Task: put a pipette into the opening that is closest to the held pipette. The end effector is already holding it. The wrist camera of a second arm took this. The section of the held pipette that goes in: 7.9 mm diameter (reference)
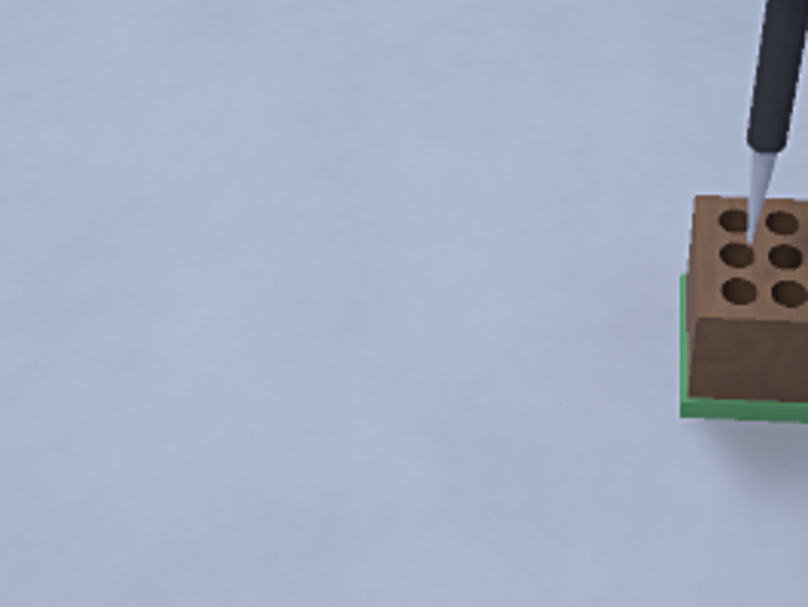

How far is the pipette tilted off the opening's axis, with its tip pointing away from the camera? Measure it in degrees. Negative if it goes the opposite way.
0
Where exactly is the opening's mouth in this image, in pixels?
(739, 291)
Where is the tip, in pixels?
(749, 241)
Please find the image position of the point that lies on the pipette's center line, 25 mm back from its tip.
(759, 180)
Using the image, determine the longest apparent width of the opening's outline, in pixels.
37
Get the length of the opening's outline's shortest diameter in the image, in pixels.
27
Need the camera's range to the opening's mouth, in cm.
32.6 cm
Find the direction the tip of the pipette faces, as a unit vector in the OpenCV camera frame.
[-0.01, 0.69, 0.72]
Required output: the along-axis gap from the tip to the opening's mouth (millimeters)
23.4
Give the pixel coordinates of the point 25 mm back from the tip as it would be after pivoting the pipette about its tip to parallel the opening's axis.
(759, 180)
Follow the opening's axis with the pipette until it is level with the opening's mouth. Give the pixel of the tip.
(741, 292)
